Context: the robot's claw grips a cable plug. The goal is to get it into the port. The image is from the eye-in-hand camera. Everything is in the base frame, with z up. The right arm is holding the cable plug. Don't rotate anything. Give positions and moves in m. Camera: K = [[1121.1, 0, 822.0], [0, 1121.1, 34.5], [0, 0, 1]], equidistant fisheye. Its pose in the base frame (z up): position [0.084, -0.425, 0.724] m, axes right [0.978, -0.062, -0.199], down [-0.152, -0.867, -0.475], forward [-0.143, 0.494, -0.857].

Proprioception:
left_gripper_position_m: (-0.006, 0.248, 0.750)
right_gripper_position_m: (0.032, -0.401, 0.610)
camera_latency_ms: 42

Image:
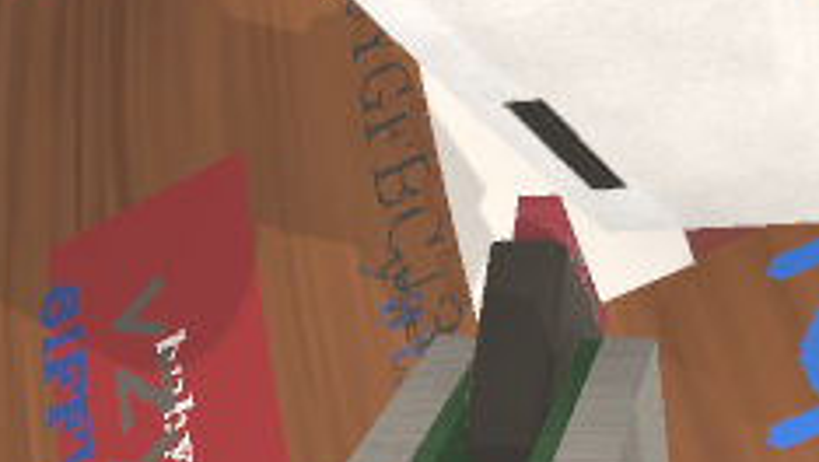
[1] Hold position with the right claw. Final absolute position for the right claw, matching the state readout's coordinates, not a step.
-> (0.032, -0.401, 0.610)
